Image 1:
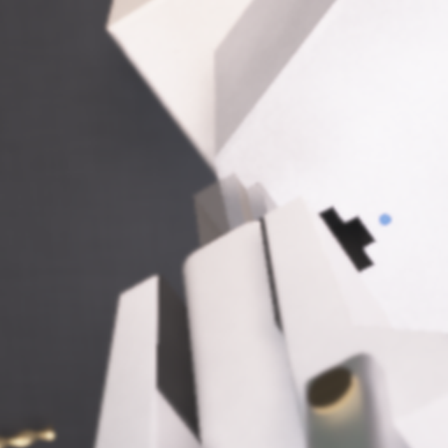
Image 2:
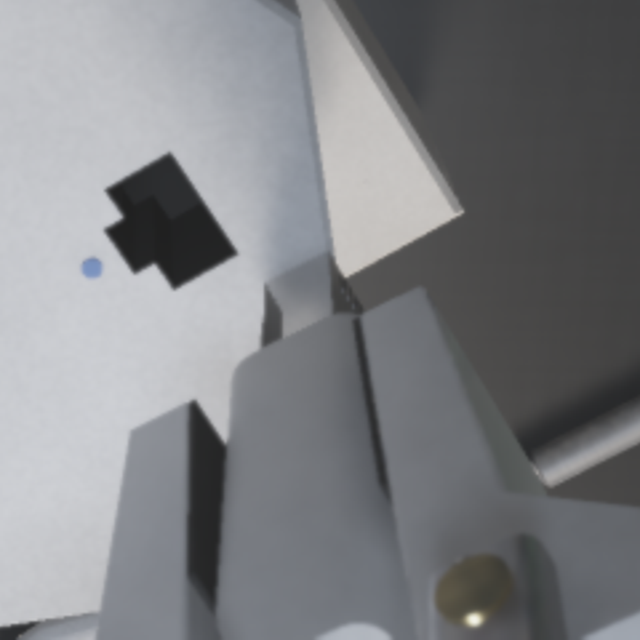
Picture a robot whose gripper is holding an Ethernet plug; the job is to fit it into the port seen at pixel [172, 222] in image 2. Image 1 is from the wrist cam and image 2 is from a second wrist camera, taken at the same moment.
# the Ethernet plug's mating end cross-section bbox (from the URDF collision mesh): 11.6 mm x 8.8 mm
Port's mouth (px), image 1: (333, 246)
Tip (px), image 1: (235, 212)
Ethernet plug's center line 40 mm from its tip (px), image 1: (276, 416)
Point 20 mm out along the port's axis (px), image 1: (350, 333)
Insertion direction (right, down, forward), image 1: [0.04, -0.36, 0.93]
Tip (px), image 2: (327, 316)
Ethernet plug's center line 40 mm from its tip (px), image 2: (340, 593)
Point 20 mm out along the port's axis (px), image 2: (176, 332)
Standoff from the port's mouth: 3.1 mm
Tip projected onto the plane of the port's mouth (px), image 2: (323, 299)
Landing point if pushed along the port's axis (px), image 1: (235, 200)
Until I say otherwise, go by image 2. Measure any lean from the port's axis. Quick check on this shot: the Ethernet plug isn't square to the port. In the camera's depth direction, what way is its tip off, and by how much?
Away from the camera, 2°
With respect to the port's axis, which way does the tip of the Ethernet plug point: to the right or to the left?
Right
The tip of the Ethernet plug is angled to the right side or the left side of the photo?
It is angled to the right side.
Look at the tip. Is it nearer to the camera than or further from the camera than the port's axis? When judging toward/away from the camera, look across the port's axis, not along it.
Further
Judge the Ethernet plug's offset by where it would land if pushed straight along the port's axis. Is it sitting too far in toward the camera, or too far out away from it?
Too far out away from it
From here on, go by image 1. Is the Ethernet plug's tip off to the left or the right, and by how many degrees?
The left, 5°
